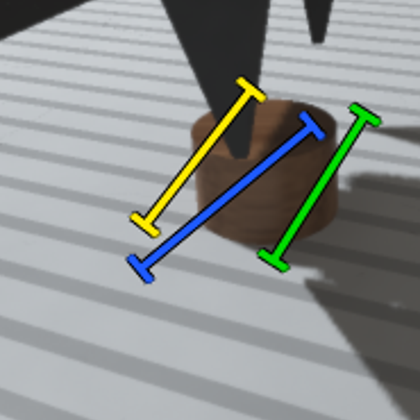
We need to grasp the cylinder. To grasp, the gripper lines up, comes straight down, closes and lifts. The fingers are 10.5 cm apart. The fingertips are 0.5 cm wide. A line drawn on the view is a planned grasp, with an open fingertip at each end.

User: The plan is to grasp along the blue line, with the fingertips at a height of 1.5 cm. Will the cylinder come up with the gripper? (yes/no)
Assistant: yes
